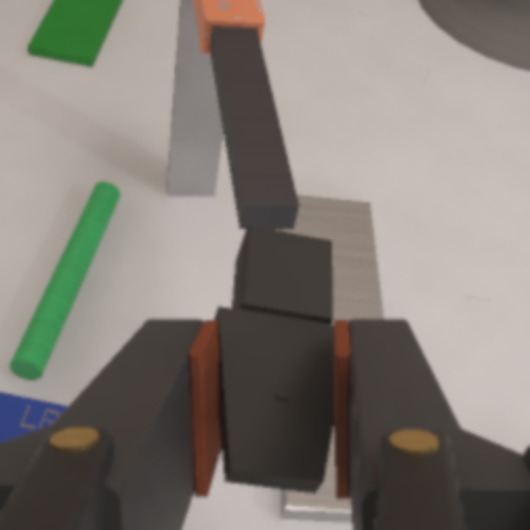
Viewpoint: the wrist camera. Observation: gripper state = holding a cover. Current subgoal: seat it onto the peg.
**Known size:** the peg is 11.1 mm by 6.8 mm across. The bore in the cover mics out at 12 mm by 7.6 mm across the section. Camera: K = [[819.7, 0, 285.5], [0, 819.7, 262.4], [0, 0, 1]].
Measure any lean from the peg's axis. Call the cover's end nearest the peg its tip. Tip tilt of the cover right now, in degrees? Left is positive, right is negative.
-11°
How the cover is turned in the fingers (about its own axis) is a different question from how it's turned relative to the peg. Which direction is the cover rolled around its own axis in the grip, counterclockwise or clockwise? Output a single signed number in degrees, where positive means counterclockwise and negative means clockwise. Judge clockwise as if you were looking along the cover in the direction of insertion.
-17
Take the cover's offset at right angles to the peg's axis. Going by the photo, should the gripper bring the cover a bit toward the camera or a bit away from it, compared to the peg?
A bit away from the camera, 4.9 mm.
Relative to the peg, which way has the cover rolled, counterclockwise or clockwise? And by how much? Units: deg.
5° clockwise
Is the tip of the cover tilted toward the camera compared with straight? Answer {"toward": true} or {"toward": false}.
{"toward": true}
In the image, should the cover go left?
Yes
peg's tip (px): [269, 217]
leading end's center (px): [283, 250]
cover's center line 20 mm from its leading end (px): [279, 345]
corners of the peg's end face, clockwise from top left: [243, 205], [299, 205], [293, 229], [239, 229]
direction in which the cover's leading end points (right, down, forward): [0.03, -0.79, 0.61]
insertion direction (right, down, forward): [-0.16, -0.75, 0.64]
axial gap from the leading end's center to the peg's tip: 13.3 mm
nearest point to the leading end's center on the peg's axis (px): [279, 269]
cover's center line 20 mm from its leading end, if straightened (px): [301, 340]
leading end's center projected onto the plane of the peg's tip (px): [272, 199]
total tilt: 11°
